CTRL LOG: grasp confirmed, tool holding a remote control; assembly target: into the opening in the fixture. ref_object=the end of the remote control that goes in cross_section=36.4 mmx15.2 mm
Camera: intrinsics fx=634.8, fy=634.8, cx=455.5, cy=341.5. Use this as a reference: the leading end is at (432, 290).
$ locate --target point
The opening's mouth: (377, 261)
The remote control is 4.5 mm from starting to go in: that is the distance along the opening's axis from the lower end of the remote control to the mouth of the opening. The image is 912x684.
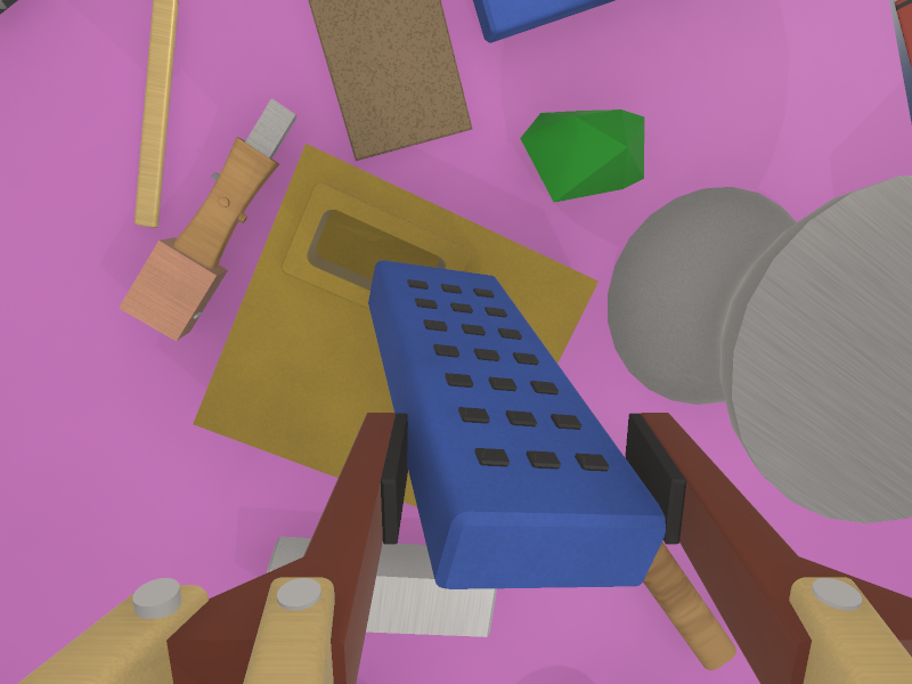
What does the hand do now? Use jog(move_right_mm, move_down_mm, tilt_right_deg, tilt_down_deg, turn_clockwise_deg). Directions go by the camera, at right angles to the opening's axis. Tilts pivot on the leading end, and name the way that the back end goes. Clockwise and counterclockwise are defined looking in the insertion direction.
jog(-15.9, -8.2, -7, -15, 14)
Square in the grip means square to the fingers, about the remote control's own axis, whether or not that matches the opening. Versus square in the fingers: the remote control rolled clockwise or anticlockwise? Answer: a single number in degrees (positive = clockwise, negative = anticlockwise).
13.2
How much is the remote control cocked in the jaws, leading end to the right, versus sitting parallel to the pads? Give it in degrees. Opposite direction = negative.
-12.6
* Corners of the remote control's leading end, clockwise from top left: (379, 262), (492, 278), (481, 316), (372, 303)
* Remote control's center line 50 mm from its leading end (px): (474, 379)
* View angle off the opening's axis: 5.7 degrees
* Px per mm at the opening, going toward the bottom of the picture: 3.4
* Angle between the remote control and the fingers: 16.9 degrees
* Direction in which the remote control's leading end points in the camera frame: [-0.22, -0.46, 0.86]
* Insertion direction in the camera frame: [-0.11, -0.22, 0.97]
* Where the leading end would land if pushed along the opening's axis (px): (431, 288)
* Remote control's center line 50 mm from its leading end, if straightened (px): (449, 324)
